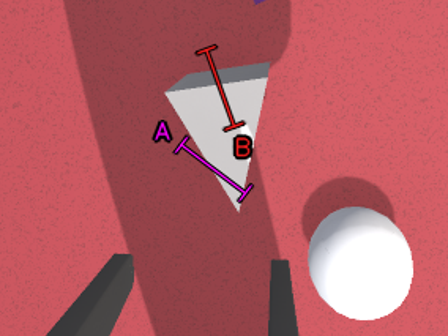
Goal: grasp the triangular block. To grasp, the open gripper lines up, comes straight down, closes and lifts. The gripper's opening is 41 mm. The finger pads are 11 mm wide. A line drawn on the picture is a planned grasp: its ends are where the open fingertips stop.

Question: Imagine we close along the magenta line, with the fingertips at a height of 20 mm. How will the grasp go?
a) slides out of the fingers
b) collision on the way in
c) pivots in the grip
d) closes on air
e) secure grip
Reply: e
